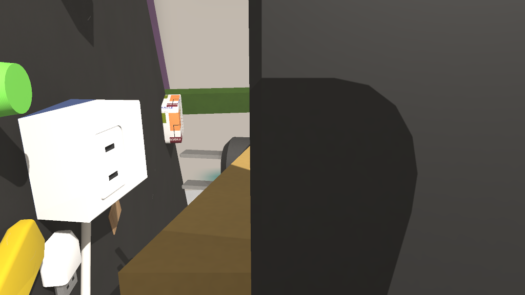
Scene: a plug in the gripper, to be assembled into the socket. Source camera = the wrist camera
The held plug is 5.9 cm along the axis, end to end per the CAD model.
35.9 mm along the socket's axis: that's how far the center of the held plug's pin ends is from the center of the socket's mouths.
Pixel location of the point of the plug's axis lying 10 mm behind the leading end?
(207, 170)
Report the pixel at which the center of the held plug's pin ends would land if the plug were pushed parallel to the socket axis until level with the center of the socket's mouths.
(98, 165)
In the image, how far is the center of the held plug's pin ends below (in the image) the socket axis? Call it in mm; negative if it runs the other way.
1.7
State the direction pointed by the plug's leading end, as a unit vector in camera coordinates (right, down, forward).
[-0.99, -0.04, 0.15]
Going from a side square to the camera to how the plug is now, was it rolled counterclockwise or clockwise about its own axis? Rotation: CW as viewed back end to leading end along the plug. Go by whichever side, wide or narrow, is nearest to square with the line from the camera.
counterclockwise
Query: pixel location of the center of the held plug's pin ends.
(183, 168)
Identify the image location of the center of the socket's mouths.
(111, 161)
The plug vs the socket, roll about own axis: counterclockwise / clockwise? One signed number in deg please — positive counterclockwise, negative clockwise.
-1
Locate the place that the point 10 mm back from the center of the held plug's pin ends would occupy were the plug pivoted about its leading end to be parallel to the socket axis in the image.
(208, 169)
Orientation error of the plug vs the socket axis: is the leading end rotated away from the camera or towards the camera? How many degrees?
0°
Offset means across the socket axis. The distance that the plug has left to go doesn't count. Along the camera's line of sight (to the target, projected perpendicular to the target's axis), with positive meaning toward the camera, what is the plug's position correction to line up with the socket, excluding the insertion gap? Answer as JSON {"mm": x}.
{"mm": -9.2}
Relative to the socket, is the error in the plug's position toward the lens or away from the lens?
Toward the lens
